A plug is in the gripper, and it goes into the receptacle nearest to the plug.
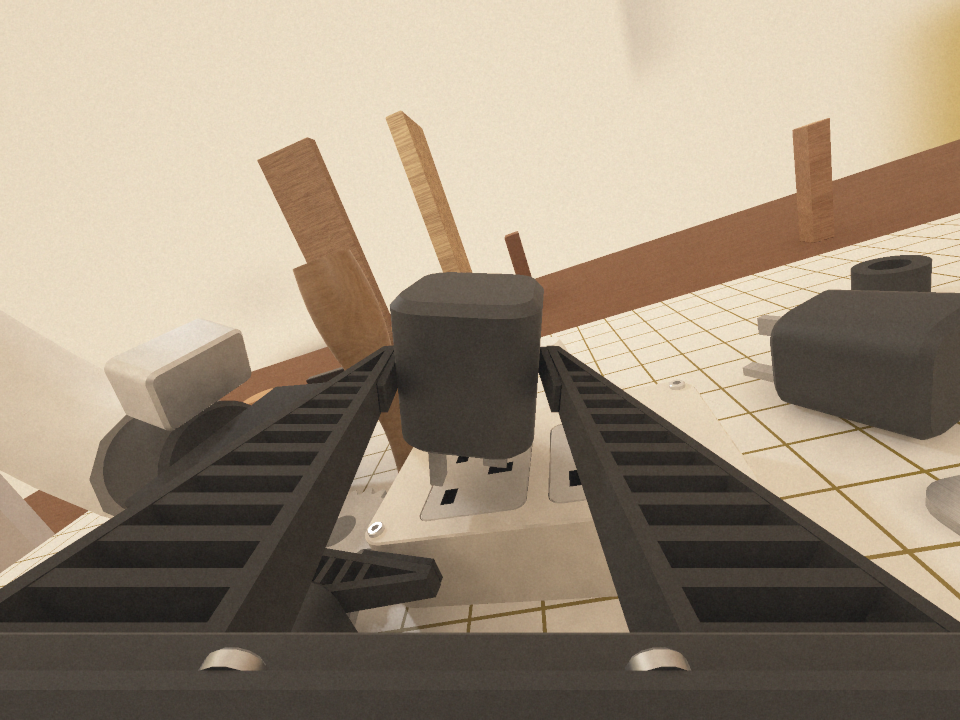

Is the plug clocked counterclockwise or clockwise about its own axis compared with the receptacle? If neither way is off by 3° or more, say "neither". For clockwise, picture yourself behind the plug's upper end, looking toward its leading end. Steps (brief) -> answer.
Across its leading end, its midline runs from (441, 458) to (506, 465)
Matched to the receptacle, that would run from (441, 457) to (506, 465)
So it's rolled about 1° counterclockwise
Answer: neither
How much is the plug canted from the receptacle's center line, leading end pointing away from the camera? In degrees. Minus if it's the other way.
+9
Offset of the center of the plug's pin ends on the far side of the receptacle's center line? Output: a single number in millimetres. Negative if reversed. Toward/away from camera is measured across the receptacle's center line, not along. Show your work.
Leading end at (473, 461), receptacle at (480, 471)
Gap along the axis ≈ 6.7 mm
Pushed straight in, it lands at (480, 477)
Its miss has a component of 4.9 px towards the camera
Scale that way ≈ 1.63 px/mm
Offset = 4.9 / 1.63 = 3.0 mm
Answer: -3.0
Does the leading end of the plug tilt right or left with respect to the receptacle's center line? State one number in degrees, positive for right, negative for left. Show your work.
Leading end at (473, 461)
50 mm back along its center line: (472, 325)
If it were straight, that would be at (419, 330)
The difference has a component of 49.9 px right
At about 3.32 px/mm, that's 49.9 / 3.32 = 15.0 mm
Its upper end leans asin(15.0 / 50) = 17° that way, so its leading end points left
Answer: -17
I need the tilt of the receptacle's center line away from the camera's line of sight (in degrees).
56
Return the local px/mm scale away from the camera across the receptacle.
1.6
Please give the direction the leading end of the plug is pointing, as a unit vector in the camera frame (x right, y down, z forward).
[0.00, 0.92, 0.40]
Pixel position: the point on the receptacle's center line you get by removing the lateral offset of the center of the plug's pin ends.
(474, 456)
